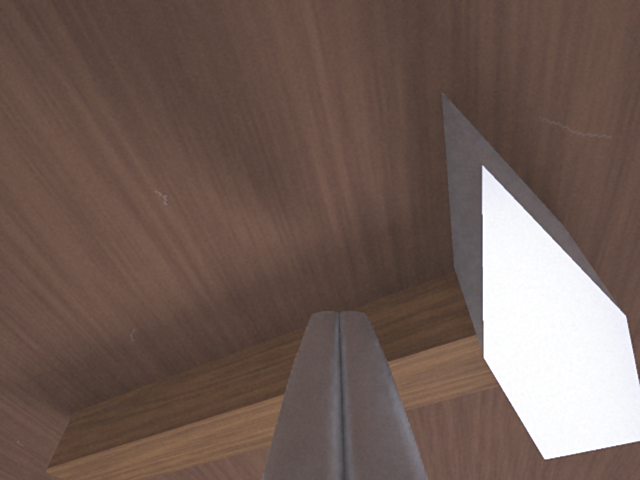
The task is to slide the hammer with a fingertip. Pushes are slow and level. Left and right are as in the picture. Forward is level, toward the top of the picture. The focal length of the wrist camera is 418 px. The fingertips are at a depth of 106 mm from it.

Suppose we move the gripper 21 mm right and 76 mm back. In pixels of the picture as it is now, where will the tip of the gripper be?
[389, 450]

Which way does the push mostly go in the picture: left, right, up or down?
down

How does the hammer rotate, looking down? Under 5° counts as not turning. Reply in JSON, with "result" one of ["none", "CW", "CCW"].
{"result": "CCW"}
